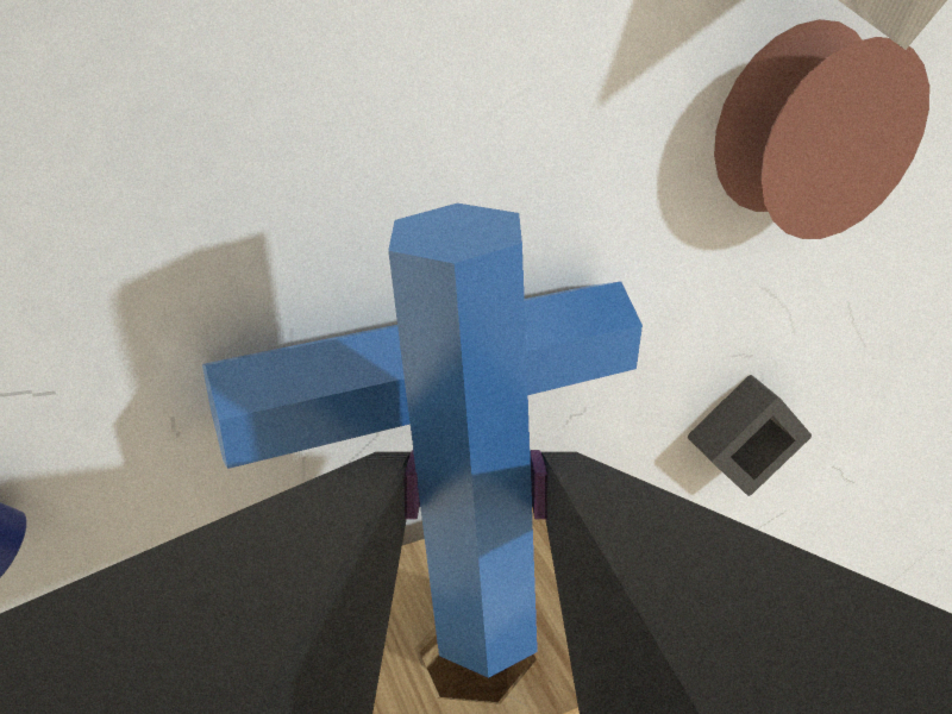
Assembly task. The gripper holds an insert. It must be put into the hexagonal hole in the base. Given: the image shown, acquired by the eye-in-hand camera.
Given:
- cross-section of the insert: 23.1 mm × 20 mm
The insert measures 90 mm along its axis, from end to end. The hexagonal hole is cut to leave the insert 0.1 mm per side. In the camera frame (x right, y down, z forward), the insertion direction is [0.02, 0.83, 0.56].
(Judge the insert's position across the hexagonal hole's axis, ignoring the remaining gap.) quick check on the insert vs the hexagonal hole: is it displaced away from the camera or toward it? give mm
away from the camera, 3.1 mm
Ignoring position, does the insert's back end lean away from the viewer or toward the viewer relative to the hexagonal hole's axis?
Away
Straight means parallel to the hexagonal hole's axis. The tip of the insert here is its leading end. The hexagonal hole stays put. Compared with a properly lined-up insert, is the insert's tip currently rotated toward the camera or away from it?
The tip is rotated 2° toward the camera.
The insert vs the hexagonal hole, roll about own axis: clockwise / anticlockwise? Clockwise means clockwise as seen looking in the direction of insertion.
Clockwise
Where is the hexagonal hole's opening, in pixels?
(474, 654)
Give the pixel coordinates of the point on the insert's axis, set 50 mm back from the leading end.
(472, 440)
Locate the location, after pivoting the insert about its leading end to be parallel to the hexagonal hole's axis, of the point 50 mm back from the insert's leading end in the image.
(484, 446)
